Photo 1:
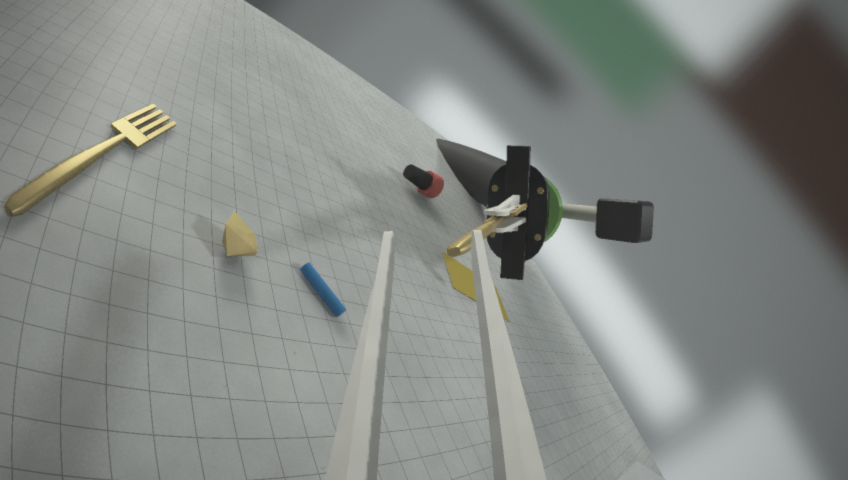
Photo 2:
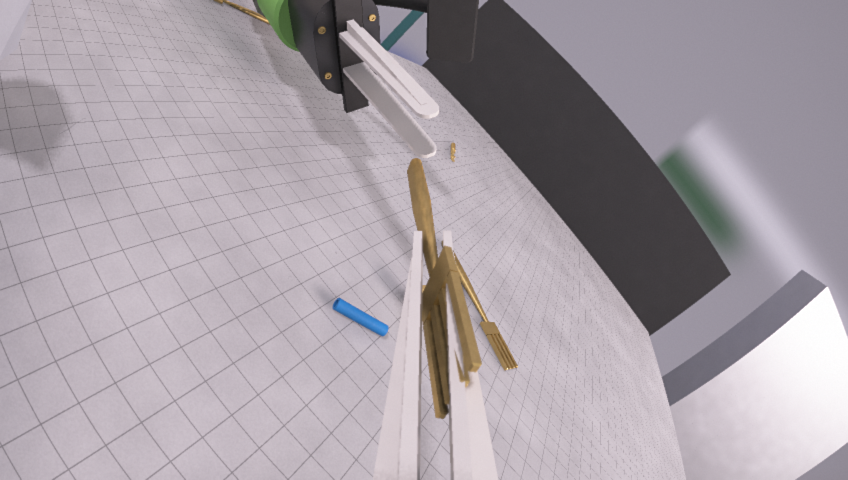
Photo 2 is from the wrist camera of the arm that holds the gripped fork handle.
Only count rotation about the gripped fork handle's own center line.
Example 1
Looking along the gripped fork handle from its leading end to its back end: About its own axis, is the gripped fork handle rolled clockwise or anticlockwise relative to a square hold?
Anticlockwise

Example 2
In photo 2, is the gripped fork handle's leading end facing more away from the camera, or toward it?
Away

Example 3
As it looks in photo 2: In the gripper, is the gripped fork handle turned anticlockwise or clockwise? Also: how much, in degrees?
Clockwise, 21.1 degrees
